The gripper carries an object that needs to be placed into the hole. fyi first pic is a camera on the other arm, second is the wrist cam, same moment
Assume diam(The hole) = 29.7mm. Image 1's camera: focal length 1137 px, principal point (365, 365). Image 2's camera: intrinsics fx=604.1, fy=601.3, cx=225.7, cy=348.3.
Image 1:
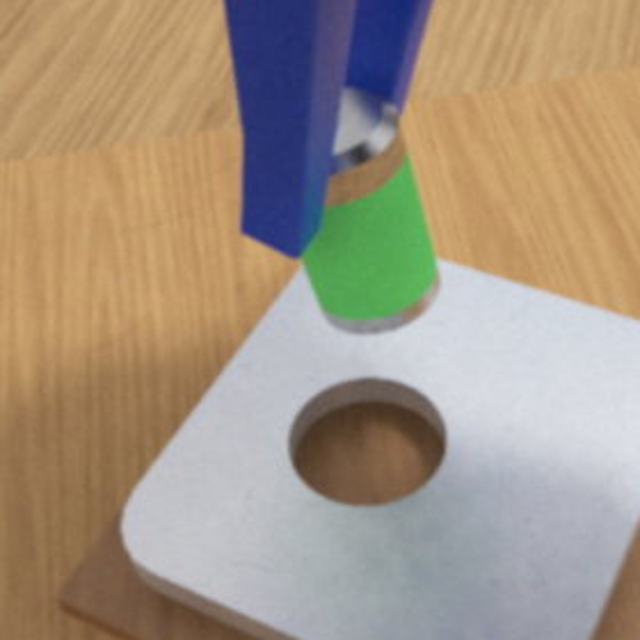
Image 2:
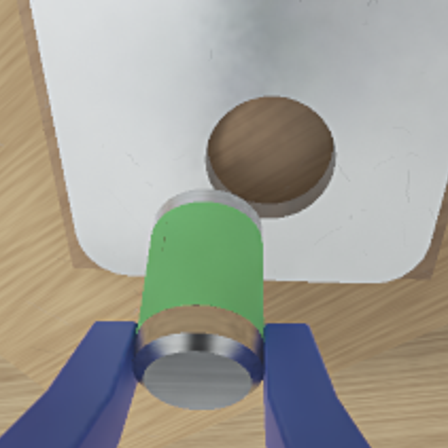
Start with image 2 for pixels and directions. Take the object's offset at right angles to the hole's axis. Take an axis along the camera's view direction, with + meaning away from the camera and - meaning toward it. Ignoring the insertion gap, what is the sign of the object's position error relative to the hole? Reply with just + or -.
+
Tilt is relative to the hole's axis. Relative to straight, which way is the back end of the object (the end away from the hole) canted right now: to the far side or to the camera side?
Far side
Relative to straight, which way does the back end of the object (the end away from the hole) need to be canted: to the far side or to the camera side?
Camera side
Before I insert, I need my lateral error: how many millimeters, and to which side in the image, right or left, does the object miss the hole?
12.1 mm, left
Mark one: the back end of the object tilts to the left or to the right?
right
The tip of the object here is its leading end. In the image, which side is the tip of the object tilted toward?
Left
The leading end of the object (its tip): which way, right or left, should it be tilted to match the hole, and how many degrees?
Right, 2°
